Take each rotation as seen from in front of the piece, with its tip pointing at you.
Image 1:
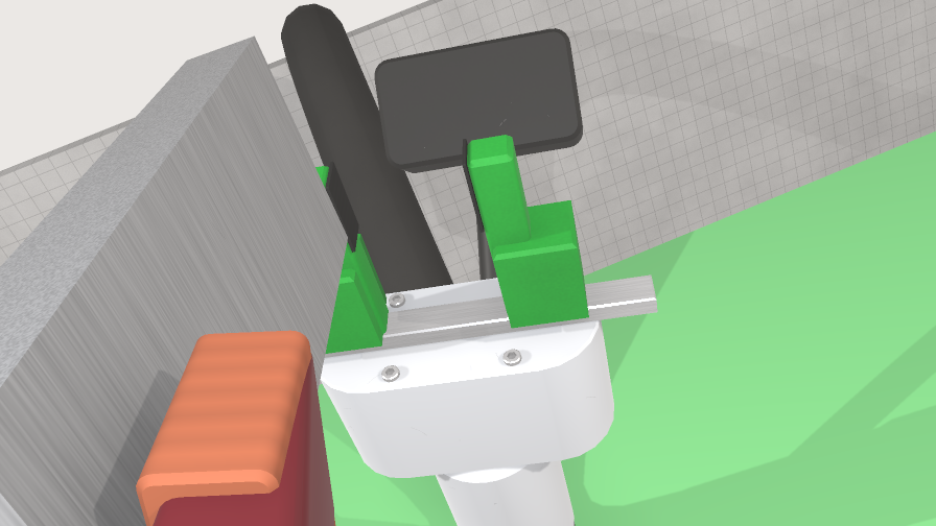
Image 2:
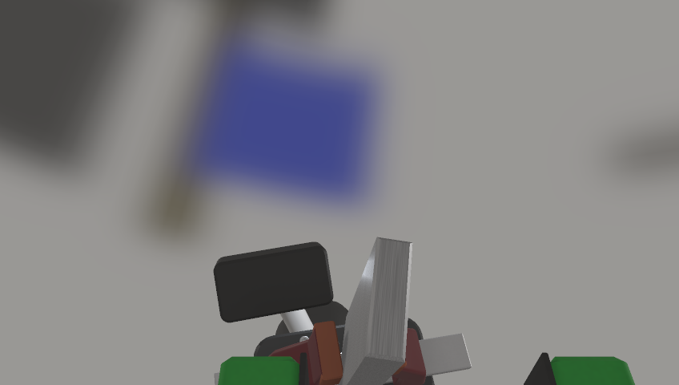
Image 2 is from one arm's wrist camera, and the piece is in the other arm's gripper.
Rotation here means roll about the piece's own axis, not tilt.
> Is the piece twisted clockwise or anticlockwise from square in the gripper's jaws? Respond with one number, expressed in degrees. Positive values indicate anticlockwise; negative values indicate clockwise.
-17
